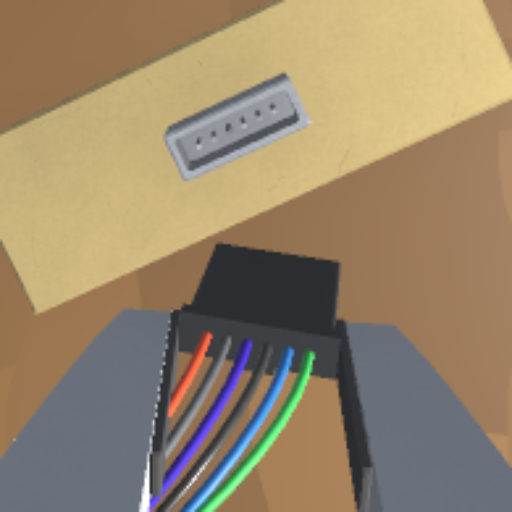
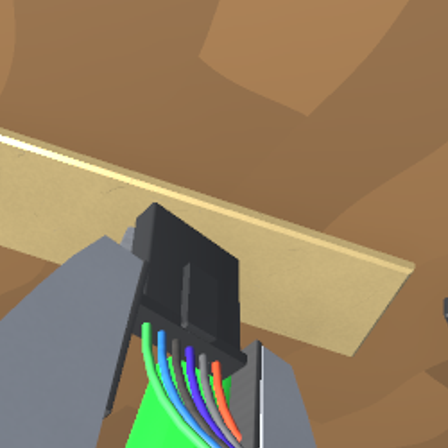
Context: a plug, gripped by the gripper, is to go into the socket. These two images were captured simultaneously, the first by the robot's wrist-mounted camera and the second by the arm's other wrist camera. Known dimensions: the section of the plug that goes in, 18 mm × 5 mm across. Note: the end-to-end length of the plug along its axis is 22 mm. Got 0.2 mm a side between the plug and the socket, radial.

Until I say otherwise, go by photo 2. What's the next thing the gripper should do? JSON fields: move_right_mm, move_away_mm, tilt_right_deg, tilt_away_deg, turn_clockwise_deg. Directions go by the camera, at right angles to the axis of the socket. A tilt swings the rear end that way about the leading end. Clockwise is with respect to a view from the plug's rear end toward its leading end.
{"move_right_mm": -1.2, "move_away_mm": 19.9, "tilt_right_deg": -12, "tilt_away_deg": 5, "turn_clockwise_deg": -31}

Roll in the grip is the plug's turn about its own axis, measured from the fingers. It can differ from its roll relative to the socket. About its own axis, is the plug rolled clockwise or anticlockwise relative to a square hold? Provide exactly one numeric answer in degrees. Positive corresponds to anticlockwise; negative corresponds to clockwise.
-2
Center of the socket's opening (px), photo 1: [236, 130]
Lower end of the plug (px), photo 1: [276, 267]
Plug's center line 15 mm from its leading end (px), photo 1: [263, 318]
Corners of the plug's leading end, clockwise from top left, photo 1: [216, 241], [341, 261], [337, 293], [213, 273]
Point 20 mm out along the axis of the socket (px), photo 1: [238, 154]
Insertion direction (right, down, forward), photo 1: [0.06, -0.07, 1.00]
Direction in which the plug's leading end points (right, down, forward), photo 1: [0.22, -0.22, 0.95]
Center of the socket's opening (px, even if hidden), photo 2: [162, 290]
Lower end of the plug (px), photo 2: [189, 239]
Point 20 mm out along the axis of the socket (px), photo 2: [129, 374]
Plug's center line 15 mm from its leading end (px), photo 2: [185, 309]
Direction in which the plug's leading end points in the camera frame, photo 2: [-0.01, -0.76, 0.65]
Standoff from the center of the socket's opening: 4 mm
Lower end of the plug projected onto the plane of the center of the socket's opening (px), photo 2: [196, 221]
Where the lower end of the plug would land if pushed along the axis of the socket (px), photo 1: [274, 258]
